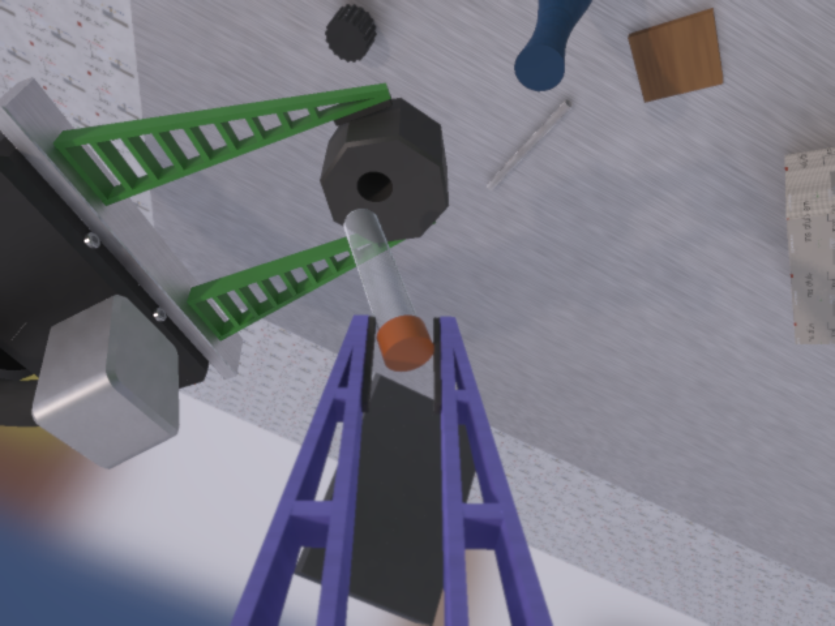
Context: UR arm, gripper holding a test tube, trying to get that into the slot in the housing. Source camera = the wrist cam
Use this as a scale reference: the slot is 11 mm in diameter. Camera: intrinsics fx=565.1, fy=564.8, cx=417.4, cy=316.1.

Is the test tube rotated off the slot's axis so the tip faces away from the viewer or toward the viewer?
Away
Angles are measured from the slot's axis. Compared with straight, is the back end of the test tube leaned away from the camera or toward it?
Toward the camera
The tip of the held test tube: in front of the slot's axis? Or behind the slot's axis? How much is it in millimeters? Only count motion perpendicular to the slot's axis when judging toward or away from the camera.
0.5 mm behind
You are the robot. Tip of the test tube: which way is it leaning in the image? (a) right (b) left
b
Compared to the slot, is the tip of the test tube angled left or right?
Left.
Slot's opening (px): [374, 187]
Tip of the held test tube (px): [360, 221]
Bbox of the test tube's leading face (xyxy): [344, 208, 375, 234]
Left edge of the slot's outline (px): [356, 184]
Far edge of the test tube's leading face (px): [359, 234]
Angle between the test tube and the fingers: 17°
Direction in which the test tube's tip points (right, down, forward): [-0.28, -0.70, 0.65]
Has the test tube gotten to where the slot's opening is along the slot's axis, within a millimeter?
No
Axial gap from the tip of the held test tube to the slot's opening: 16.9 mm
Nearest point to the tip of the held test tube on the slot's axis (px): [371, 221]
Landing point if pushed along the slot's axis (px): [364, 187]
